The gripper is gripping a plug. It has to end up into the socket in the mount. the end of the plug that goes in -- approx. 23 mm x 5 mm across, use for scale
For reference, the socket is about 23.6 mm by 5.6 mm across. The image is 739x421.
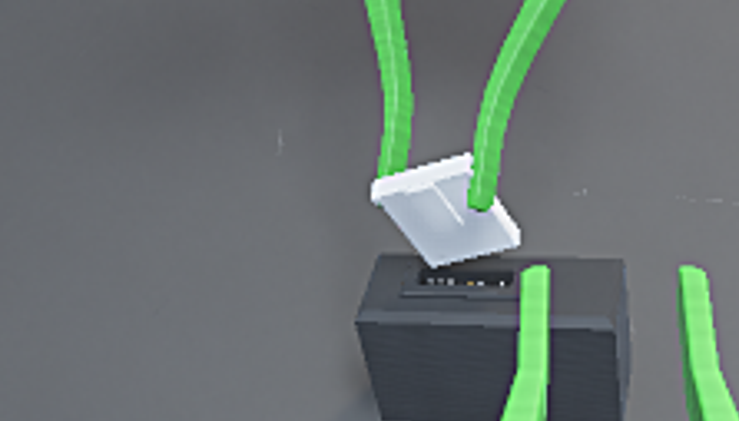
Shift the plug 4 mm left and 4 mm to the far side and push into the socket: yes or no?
No. That move goes the wrong way. Tilt the plug's top 20° right and 7° to the far side, pivoting on its leading end. Turn it 3° clockwise, as seen from its top. Move the plug 4 mm left and 4 mm to the near side. Then slide it straight in.
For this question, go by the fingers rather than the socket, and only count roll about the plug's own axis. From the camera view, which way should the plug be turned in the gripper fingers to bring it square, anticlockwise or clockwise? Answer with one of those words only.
clockwise
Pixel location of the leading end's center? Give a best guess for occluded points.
(475, 249)
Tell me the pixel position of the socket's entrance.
(464, 277)
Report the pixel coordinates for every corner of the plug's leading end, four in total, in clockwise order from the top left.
(433, 252), (519, 230), (518, 246), (431, 268)
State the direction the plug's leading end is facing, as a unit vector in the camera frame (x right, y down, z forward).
[0.39, 0.54, 0.74]
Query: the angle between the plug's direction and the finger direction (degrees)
66°
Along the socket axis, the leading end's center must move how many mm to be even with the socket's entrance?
5 mm
